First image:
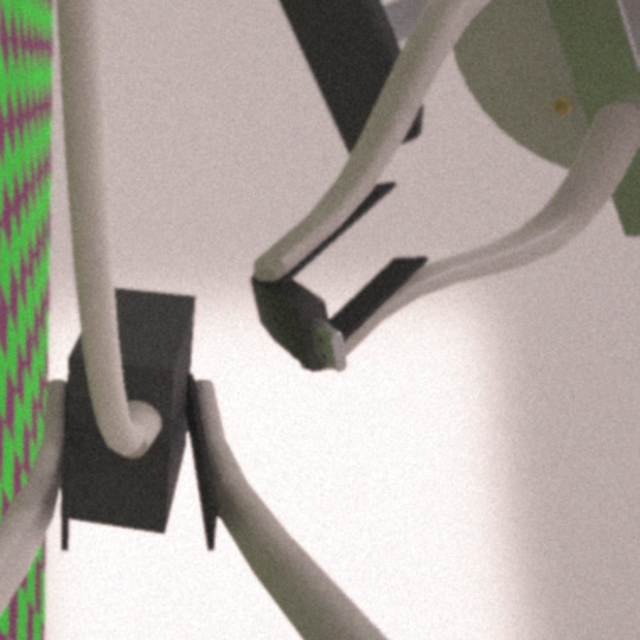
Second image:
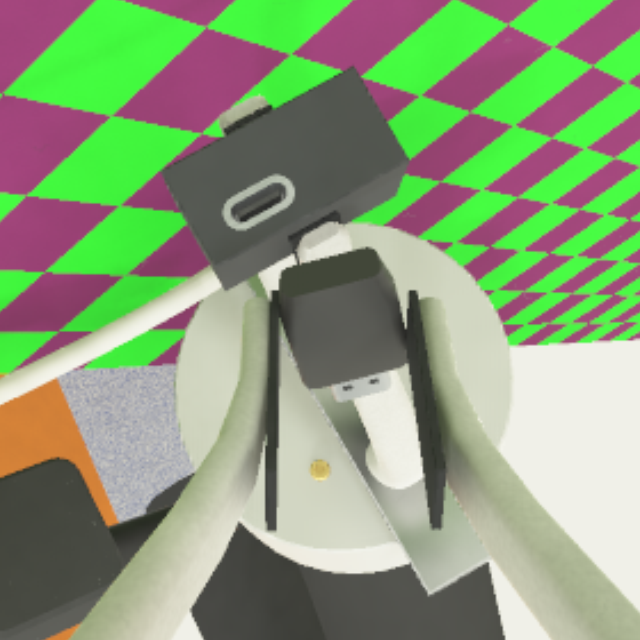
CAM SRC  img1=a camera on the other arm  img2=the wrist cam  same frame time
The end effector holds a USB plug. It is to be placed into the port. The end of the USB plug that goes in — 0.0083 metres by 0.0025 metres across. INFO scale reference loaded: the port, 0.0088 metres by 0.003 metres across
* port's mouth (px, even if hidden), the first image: (164, 342)
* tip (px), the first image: (339, 353)
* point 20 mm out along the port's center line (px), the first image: (180, 293)
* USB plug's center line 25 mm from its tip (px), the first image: (270, 300)
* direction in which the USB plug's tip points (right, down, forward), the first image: [0.31, 0.40, -0.86]
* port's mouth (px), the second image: (258, 202)
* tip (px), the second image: (362, 389)
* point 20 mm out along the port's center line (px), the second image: (254, 170)
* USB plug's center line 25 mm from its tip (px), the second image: (332, 281)
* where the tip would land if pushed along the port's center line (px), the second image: (362, 390)
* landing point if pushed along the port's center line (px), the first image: (339, 358)
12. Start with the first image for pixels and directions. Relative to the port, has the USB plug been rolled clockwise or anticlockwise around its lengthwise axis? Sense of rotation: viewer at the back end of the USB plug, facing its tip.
clockwise
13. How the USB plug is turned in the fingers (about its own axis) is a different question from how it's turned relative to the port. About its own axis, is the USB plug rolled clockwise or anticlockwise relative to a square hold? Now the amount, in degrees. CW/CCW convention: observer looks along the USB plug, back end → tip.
anticlockwise, 9.6°
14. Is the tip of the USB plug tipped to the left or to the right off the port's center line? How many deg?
right, 30.8°
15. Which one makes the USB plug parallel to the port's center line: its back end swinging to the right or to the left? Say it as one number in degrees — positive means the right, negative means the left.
30.8
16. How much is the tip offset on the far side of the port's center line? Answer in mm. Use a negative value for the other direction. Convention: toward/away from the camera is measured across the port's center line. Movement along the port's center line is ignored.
-2
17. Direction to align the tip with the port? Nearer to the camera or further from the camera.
further
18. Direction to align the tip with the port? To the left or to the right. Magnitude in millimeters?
left, 30 mm
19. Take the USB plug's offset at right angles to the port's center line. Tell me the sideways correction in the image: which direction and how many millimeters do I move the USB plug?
Left, 30 mm
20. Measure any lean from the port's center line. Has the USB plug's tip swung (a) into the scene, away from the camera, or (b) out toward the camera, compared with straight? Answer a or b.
b
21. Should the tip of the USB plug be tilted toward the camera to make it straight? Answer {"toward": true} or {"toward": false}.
{"toward": false}
